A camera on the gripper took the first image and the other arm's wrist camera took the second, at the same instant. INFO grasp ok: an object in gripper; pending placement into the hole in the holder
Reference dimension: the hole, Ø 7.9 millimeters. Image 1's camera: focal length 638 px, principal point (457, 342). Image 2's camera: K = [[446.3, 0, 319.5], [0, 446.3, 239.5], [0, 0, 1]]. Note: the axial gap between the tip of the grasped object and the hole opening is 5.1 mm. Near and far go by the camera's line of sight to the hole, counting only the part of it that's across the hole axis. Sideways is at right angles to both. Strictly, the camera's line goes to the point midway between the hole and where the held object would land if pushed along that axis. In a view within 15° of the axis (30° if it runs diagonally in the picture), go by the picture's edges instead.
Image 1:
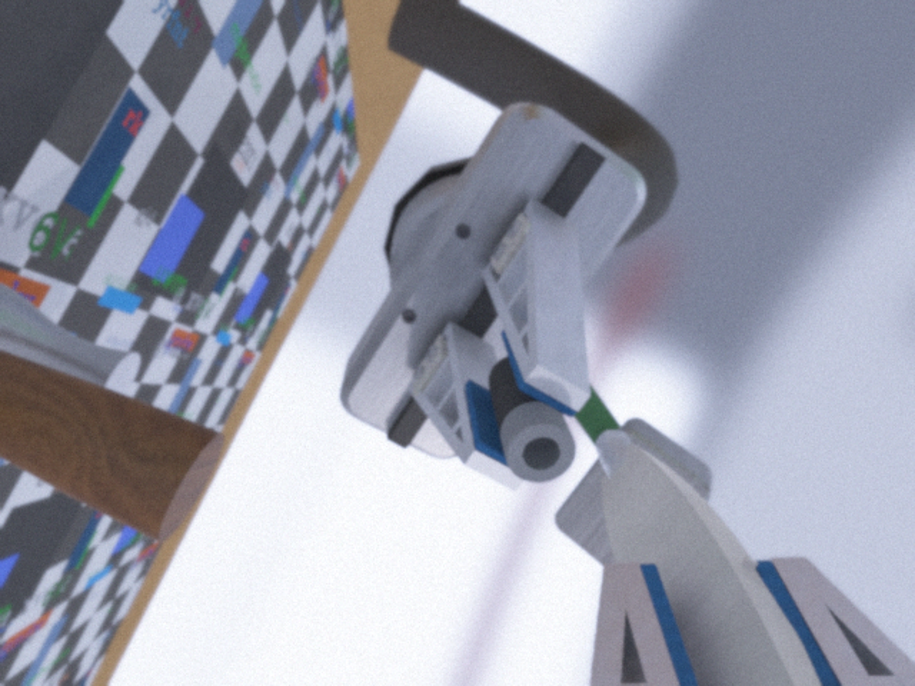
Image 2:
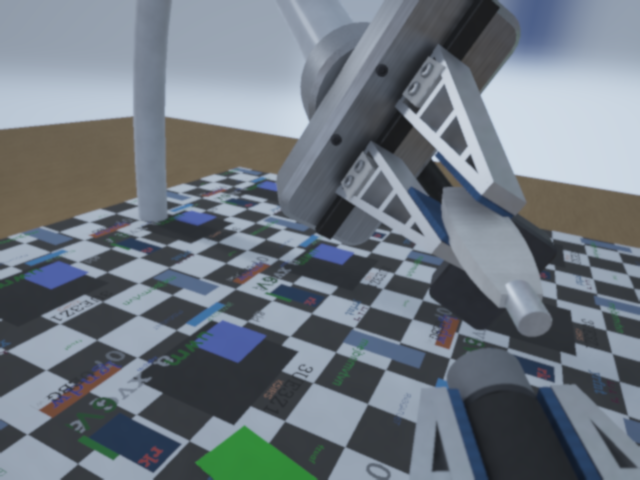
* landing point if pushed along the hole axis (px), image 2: (545, 342)
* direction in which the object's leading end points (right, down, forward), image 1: [-0.04, -0.33, 0.94]
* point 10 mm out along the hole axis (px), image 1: (551, 481)
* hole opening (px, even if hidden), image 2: (482, 373)
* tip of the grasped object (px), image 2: (535, 324)
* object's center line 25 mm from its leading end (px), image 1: (653, 519)
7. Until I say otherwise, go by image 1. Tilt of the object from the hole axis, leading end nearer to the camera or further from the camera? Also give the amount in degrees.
3 degrees further
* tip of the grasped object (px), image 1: (611, 444)
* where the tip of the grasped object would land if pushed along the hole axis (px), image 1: (604, 431)
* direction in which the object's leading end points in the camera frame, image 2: [-0.04, 0.48, -0.88]
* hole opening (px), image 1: (541, 453)
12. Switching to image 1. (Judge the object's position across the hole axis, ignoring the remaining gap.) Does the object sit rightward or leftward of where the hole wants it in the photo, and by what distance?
Rightward, 13.7 mm
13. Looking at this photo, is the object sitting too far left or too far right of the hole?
It's sitting too far right.
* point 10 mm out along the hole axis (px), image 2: (468, 338)
